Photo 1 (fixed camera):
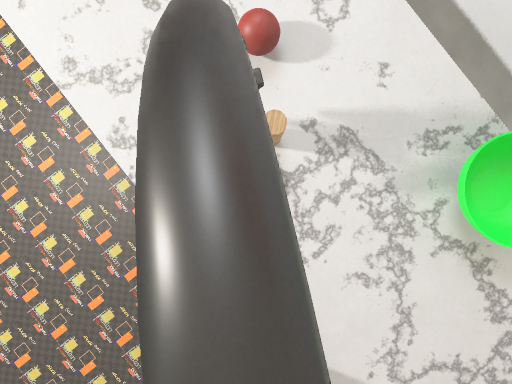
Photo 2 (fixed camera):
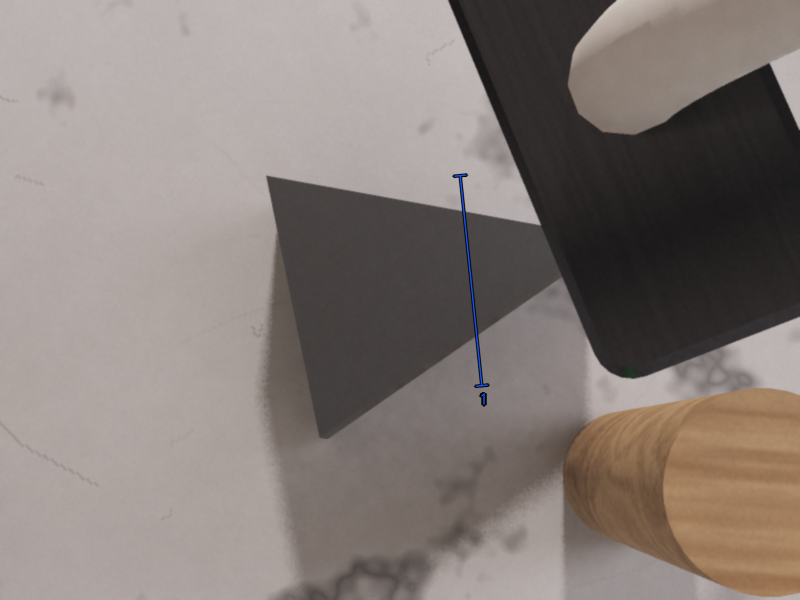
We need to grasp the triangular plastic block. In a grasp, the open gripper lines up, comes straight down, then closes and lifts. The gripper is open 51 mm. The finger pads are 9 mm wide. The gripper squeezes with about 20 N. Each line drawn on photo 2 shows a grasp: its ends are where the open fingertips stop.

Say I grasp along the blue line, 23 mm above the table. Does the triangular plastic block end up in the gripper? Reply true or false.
true
